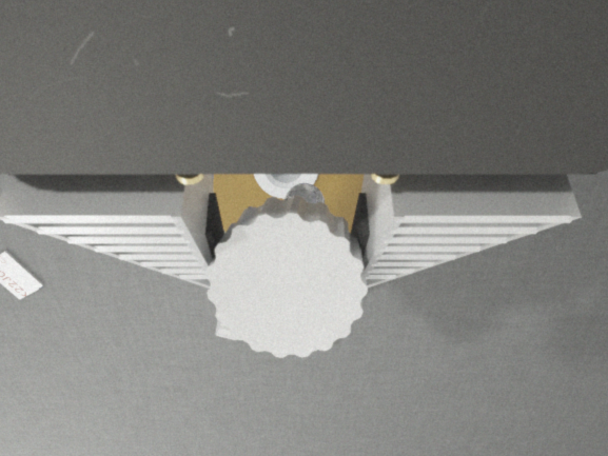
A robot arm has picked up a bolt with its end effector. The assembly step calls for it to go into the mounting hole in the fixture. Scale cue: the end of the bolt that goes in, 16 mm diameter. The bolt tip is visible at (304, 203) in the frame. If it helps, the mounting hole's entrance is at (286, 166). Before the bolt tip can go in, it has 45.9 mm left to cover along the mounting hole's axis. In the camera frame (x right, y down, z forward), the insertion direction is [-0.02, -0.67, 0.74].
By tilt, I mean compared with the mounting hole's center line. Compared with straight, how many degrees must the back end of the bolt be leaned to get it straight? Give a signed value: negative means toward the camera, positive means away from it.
+9°
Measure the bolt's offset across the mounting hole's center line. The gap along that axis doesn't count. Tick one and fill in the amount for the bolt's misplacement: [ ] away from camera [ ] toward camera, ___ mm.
Toward camera, 1.8 mm
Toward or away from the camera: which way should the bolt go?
Away from the camera
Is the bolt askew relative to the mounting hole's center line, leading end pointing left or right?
Right
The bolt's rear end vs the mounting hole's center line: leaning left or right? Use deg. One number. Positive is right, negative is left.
-6
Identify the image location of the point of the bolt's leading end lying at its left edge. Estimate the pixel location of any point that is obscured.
(286, 204)
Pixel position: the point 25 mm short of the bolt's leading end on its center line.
(300, 224)
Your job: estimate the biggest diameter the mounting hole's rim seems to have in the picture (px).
38
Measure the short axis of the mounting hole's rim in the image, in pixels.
37
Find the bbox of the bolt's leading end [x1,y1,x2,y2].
[286, 183, 323, 221]
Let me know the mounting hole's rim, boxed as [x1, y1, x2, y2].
[267, 146, 304, 184]
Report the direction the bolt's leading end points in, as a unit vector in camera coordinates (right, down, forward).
[0.09, -0.55, 0.83]
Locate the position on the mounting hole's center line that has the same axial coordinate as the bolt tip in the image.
(287, 208)
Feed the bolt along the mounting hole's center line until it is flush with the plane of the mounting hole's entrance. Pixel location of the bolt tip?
(300, 161)
